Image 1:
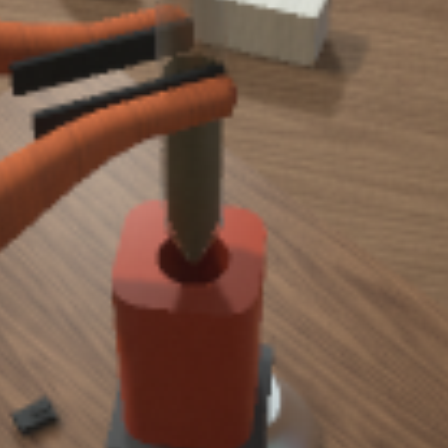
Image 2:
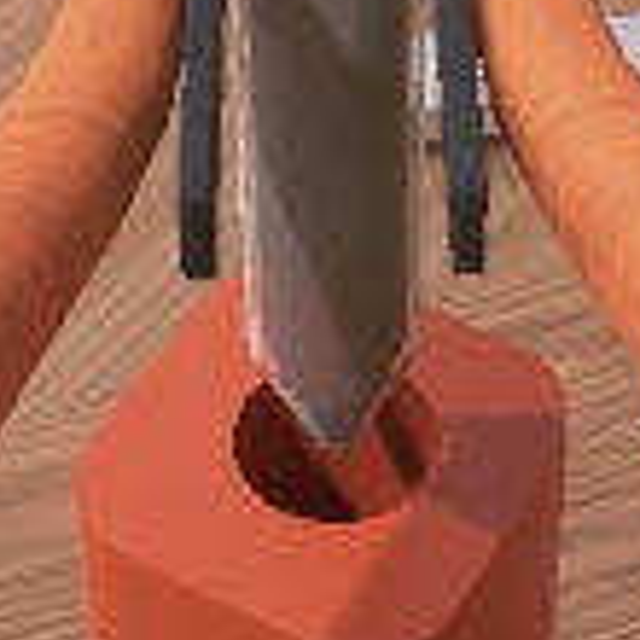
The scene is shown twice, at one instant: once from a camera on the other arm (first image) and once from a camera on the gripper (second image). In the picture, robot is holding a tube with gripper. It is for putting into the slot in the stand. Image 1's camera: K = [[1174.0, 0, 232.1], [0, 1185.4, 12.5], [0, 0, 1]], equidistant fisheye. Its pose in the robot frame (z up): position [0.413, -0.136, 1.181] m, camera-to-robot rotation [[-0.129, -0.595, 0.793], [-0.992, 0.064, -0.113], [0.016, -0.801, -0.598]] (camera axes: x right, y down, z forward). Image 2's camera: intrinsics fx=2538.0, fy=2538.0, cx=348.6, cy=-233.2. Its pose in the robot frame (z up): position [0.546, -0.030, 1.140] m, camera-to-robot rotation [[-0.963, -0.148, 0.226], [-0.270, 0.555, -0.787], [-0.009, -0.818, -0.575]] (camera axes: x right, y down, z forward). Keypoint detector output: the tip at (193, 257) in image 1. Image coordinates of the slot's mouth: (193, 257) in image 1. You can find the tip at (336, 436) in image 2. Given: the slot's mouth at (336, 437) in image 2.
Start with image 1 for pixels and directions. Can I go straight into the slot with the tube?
Yes. It's lined up and straight, so guide it straight in.
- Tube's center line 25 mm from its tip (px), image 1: (192, 175)
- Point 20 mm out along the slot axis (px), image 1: (193, 193)
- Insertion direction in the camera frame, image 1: [-0.02, 0.80, 0.60]
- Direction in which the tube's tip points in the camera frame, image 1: [-0.02, 0.80, 0.60]
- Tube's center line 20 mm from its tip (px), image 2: (333, 250)
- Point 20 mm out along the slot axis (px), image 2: (333, 251)
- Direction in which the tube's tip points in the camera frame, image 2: [0.01, 0.82, 0.57]
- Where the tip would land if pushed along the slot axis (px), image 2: (336, 437)
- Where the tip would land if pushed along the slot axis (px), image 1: (193, 257)
